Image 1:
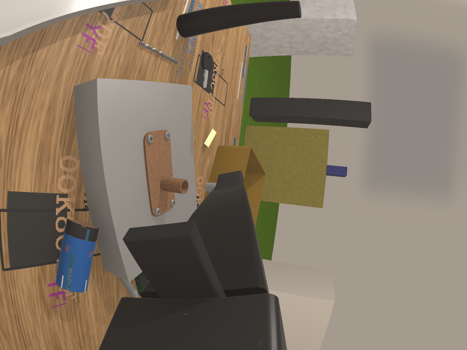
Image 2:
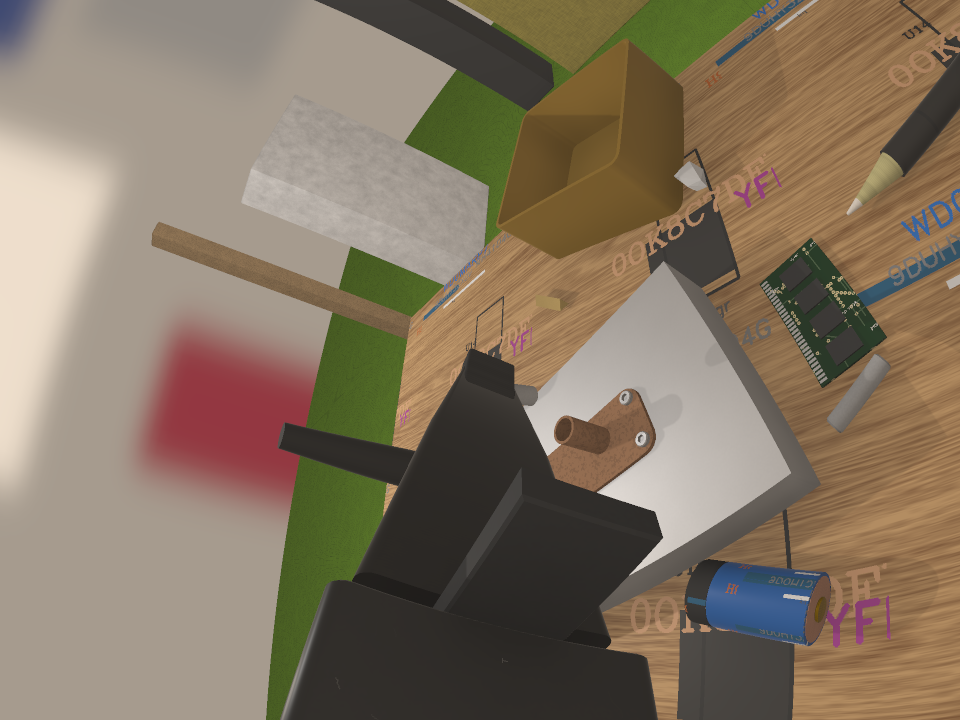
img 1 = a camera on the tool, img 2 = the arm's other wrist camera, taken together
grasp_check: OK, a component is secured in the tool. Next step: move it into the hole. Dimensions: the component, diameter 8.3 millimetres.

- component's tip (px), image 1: (207, 187)
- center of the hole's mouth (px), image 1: (184, 186)
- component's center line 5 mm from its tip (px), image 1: (211, 187)
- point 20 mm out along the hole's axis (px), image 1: (205, 189)
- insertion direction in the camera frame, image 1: [-0.92, -0.10, 0.37]
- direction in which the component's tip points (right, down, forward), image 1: [-0.84, -0.05, 0.53]
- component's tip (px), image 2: (532, 396)
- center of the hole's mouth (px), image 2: (563, 429)
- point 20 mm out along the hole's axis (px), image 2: (526, 418)
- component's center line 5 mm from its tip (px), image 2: (523, 395)
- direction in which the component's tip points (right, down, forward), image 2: [0.85, 0.13, 0.52]
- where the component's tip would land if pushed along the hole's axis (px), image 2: (560, 405)
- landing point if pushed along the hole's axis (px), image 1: (192, 185)
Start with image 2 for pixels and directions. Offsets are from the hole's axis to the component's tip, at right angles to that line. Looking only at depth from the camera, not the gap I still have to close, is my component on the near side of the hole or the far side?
It's on the far side.
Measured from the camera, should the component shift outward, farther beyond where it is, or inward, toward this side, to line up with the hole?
Inward
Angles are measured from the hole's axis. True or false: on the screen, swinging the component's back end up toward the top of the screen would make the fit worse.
False
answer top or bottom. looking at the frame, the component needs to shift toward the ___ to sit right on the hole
bottom
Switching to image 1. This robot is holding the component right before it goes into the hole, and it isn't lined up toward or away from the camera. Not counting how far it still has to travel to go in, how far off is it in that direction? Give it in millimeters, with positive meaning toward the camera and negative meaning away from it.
-11.5 mm
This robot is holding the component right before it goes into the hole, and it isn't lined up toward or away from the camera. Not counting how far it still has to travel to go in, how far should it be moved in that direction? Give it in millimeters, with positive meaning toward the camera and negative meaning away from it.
+11.5 mm
